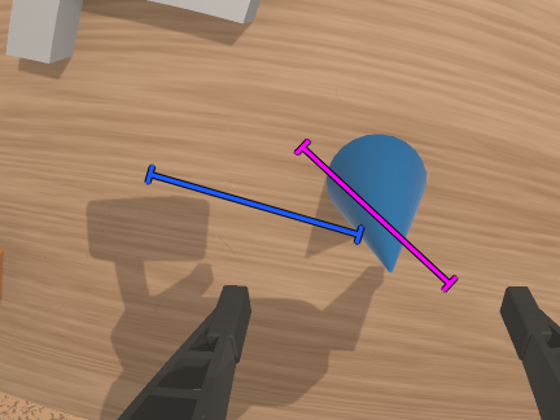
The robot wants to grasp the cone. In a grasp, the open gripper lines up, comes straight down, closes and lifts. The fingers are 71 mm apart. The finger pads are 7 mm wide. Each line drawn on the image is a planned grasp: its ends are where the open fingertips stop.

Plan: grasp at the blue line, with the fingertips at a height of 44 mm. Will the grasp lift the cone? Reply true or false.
false
